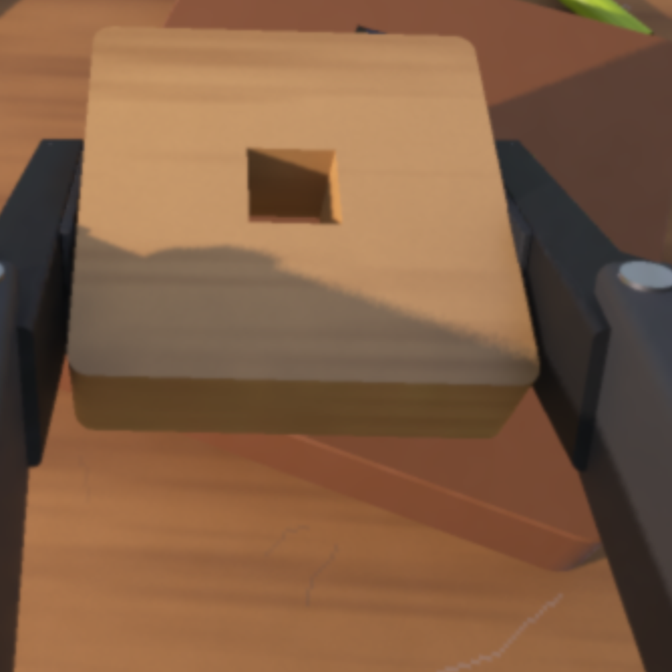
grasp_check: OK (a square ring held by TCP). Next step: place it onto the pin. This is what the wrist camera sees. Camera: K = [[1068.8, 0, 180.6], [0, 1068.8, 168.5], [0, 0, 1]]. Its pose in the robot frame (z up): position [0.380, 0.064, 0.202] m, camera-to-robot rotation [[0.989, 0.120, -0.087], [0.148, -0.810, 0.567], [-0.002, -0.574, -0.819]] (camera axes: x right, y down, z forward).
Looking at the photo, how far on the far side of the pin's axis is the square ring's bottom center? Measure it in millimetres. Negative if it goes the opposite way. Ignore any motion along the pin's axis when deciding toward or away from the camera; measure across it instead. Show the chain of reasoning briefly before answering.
Bottom at (280, 251), pin at (381, 48)
Gap along the axis ≈ 6.5 mm
Pushed straight on, it lands at (276, 279)
Its miss has a component of 245.3 px towards the camera
Scale that way ≈ 6.27 px/mm
Offset = 245.3 / 6.27 = 39.1 mm
Answer: -39.1
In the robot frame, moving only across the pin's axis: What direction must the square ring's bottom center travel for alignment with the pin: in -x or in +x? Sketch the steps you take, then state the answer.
Move right ≈ 7.4 mm, along [1.00, -0.09, 0.00]
Move away from the camera ≈ 39.1 mm, along [0.09, 1.00, 0.00]
x: 7.4 × 1.0 + 39.1 × 0.09 = 10.9 mm
Answer: +x
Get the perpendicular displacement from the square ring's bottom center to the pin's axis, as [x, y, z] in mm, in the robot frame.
[10.8, 38.3, 0.0]
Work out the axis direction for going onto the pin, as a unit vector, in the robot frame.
[0.00, 0.00, -1.00]
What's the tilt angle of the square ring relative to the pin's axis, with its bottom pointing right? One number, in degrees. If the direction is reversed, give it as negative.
-1
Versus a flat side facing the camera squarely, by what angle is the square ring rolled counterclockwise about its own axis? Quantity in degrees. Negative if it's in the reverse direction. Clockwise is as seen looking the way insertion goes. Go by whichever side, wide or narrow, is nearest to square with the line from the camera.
+12
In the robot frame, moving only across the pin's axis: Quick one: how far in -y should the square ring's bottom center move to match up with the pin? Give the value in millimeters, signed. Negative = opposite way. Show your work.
Move right ≈ 7.4 mm, along [1.00, -0.09, 0.00]
Move away from the camera ≈ 39.1 mm, along [0.09, 1.00, 0.00]
y: 7.4 × -0.09 + 39.1 × 1.0 = 38.4 mm
Answer: -38.4
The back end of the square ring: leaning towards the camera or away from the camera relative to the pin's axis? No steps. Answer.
away
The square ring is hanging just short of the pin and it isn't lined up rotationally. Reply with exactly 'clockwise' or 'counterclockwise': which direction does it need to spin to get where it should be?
clockwise
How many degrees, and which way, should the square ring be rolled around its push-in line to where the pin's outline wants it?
20° clockwise.
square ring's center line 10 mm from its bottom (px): (290, 201)
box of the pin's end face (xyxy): [355, 28, 407, 69]
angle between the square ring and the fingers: 60°
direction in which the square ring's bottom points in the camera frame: [-0.03, 0.59, 0.80]
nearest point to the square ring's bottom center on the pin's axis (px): (389, 15)
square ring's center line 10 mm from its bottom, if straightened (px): (287, 203)
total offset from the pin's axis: 39.8 mm
